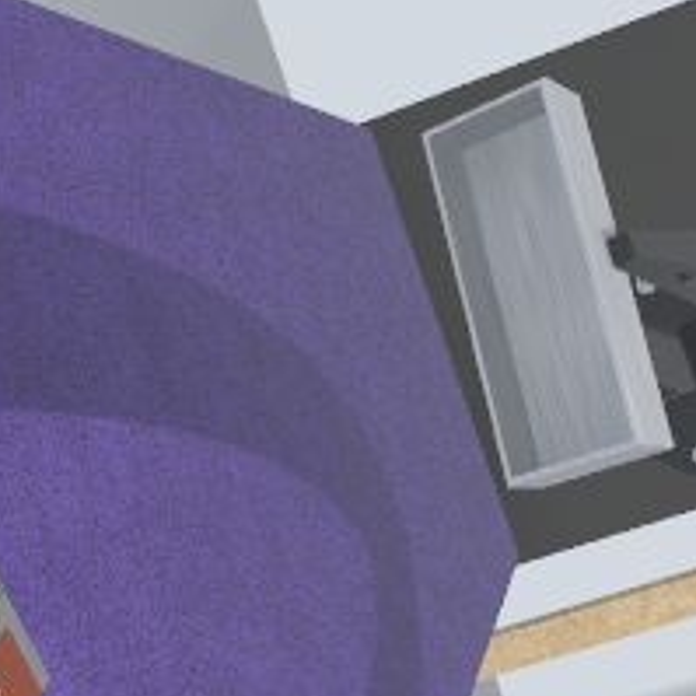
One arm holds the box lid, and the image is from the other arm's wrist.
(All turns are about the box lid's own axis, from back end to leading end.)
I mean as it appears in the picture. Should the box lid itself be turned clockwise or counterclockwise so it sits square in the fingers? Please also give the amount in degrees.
3° counterclockwise
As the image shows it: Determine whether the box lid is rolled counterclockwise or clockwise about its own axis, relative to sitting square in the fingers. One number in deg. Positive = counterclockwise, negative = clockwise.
-3
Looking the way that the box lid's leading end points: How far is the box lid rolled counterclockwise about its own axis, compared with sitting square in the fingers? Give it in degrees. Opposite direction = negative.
3
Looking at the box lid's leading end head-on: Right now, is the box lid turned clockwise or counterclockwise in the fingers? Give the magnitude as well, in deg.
3° clockwise
